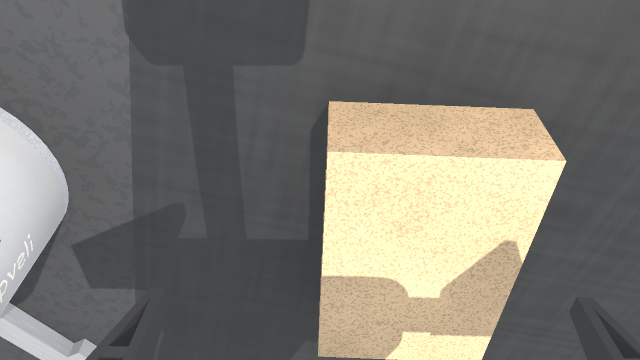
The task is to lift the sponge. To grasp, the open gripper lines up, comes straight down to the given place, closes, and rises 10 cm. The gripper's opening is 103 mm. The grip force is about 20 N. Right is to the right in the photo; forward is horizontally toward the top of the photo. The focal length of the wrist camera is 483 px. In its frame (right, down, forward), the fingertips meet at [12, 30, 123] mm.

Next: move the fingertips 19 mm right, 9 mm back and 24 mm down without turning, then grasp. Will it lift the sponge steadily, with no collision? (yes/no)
no

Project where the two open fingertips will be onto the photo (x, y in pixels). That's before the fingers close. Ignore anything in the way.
[255, 253] and [596, 260]

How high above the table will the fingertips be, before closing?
37 mm

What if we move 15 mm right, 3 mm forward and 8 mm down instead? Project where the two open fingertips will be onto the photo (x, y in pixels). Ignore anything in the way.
[229, 264] and [622, 272]
